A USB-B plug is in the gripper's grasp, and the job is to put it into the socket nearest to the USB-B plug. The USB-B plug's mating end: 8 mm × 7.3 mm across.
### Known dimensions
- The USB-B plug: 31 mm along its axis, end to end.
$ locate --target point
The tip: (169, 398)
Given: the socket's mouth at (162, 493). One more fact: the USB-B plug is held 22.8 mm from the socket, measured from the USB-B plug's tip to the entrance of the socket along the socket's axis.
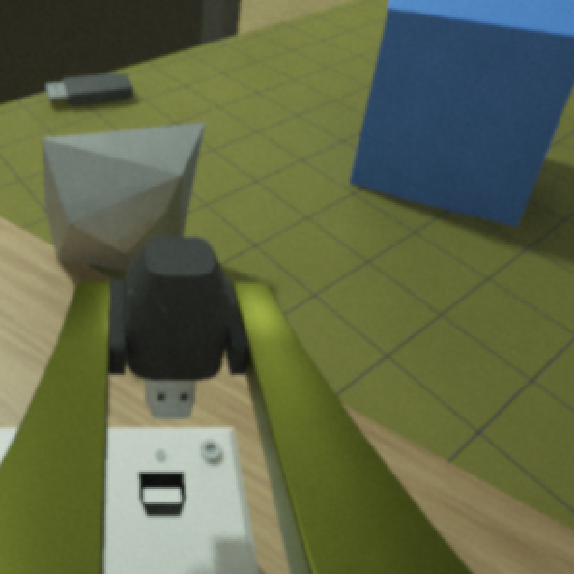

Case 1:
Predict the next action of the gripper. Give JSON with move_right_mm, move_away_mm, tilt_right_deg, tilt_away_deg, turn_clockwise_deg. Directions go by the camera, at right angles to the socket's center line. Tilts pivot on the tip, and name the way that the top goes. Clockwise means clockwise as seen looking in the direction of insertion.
{"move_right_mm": -0.3, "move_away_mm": -2.5, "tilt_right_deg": 0, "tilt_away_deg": 0, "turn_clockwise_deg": 0}
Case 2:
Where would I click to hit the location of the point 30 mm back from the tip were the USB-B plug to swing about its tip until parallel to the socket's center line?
(177, 261)
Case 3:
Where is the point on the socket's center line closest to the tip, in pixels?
(167, 413)
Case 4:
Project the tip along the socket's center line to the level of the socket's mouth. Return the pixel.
(164, 478)
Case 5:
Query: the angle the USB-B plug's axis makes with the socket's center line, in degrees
0°
